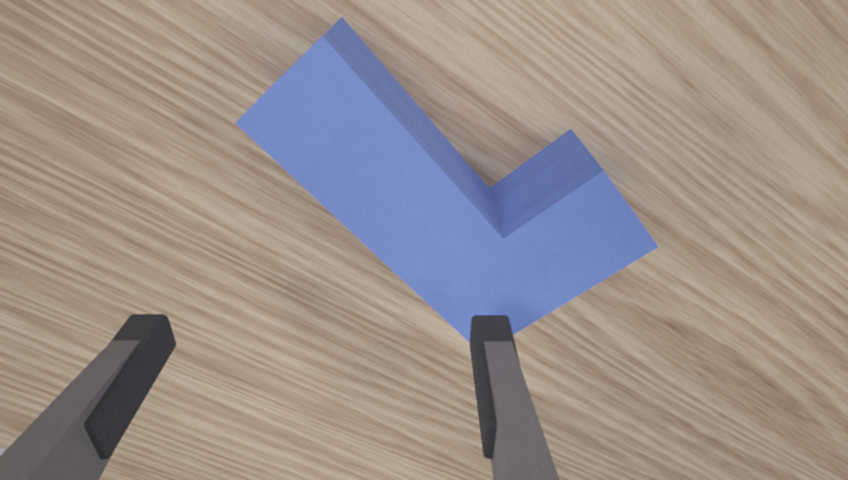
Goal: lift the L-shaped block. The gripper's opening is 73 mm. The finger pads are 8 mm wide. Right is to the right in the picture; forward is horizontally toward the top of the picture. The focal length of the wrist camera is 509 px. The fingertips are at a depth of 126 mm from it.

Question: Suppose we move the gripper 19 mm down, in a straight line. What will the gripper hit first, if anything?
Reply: The L-shaped block

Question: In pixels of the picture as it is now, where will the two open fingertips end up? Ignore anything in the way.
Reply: (202, 283) and (464, 284)

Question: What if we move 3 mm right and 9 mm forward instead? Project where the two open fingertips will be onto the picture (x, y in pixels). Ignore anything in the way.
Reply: (175, 301) and (483, 302)

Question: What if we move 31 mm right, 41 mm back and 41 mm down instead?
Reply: (338, 341) and (542, 341)
